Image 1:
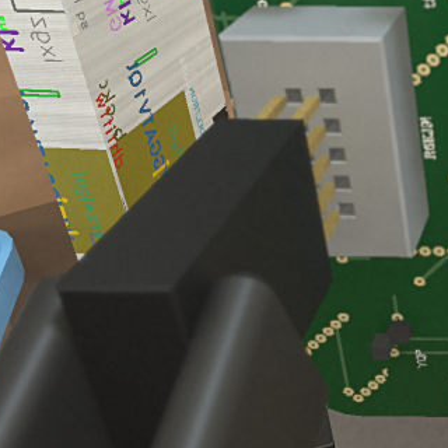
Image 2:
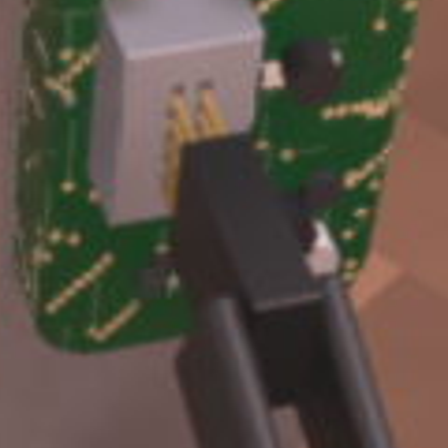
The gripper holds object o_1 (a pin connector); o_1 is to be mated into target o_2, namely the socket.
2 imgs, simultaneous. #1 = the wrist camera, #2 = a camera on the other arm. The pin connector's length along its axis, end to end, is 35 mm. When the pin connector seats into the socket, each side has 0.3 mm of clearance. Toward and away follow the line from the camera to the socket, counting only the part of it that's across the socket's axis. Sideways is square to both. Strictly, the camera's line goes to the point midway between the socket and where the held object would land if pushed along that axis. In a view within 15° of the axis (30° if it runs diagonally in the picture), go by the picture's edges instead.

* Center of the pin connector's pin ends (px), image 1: [309, 159]
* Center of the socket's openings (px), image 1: [320, 155]
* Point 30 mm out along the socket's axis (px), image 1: [195, 339]
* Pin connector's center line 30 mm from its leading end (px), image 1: [177, 348]
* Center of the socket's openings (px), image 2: [185, 133]
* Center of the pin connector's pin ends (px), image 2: [183, 141]
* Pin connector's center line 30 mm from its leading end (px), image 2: [265, 327]
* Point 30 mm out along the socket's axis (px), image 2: [268, 319]
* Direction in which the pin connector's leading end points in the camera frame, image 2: [-0.30, -0.81, 0.50]
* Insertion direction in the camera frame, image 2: [-0.30, -0.81, 0.50]
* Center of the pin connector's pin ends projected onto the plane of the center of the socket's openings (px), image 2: [179, 133]
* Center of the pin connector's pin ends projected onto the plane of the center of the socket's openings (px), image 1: [313, 153]
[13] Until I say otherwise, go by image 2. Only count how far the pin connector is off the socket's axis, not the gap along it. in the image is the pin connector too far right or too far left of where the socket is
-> too far left
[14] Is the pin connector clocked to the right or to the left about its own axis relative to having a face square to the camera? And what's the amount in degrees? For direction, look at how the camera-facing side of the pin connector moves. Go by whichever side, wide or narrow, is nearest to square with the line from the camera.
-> Right, 22 degrees
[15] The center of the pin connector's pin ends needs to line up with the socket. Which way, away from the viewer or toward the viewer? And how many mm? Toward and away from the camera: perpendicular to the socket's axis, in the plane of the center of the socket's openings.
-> Away, 0.5 mm
